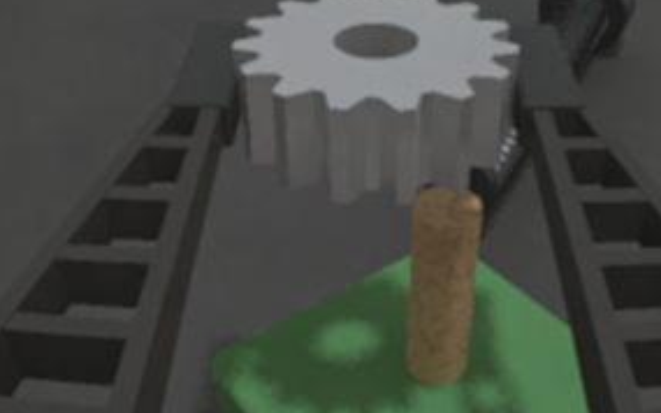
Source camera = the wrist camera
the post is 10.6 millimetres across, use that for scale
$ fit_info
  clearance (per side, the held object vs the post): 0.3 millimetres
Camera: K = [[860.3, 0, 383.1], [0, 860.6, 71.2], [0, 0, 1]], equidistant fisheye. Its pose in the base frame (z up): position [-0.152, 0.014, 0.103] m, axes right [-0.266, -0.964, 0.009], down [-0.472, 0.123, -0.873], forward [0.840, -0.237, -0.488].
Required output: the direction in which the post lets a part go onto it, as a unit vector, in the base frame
[0.00, 0.00, -1.00]
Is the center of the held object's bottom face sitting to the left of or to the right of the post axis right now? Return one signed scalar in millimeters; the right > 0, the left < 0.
-10.8
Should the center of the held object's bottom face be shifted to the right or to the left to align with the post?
right
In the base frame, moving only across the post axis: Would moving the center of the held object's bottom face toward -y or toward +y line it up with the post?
-y
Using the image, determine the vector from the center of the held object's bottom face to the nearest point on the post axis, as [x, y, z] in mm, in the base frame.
[1.3, -11.8, 0.0]
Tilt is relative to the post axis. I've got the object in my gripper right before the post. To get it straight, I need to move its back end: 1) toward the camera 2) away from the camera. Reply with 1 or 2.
1
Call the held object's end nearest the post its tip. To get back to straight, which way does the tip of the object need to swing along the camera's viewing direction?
Away from the camera
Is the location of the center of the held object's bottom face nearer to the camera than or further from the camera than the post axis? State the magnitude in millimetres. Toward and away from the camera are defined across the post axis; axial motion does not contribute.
4.9 mm nearer
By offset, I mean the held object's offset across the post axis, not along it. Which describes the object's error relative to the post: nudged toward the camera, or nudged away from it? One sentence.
It's nudged toward the camera.
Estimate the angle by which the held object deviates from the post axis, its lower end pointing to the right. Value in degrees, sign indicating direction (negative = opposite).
0.1
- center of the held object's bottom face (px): (375, 126)
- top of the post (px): (447, 206)
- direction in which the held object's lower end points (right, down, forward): [-0.01, 0.89, 0.46]
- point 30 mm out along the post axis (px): (458, 29)
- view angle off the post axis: 52.0°
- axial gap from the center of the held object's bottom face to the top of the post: 17.4 mm
